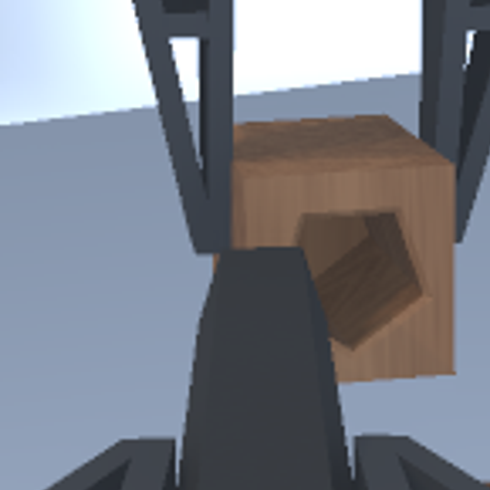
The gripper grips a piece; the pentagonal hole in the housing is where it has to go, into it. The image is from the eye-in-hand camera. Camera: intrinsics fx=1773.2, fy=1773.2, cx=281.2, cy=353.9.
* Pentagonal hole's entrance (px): (352, 278)

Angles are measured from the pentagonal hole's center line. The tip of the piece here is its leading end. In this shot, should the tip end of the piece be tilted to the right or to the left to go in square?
It should be tilted to the left.

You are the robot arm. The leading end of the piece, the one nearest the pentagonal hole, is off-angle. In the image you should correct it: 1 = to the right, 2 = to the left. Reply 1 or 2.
2
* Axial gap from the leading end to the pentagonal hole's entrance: 2.0 mm
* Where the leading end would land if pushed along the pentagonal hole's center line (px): (259, 294)

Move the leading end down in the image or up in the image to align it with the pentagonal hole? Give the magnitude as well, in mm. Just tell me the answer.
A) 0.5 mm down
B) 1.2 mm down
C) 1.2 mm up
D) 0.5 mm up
C

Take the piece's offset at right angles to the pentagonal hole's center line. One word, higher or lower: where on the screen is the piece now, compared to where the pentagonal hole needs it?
lower

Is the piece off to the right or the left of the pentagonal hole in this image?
The left

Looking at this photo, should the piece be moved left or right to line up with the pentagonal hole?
It should be moved right.
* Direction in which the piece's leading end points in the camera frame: [-0.01, -0.26, 0.97]
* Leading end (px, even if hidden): (262, 299)

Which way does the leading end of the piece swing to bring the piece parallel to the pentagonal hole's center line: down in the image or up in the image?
Up

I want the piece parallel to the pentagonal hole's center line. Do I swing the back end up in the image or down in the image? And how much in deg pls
Down, 2°
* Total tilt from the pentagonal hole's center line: 8°
